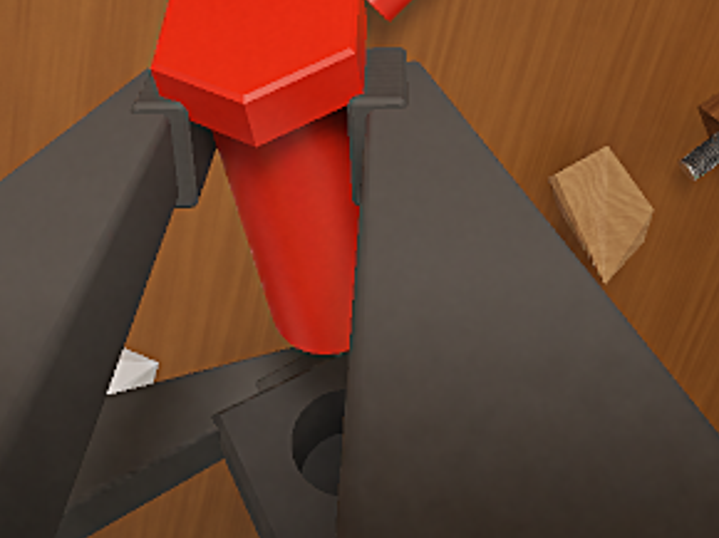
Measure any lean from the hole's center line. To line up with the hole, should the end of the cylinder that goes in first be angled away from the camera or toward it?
away
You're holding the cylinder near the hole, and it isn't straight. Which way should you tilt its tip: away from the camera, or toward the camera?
away
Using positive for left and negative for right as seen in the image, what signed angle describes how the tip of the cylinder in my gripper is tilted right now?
-4°
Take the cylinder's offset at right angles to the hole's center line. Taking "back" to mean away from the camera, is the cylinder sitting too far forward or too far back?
too far back
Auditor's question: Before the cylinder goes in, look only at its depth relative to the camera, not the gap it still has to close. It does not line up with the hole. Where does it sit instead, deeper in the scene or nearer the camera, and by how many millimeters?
Deeper in the scene, 5 mm
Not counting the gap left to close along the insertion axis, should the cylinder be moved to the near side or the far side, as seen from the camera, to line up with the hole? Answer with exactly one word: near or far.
near
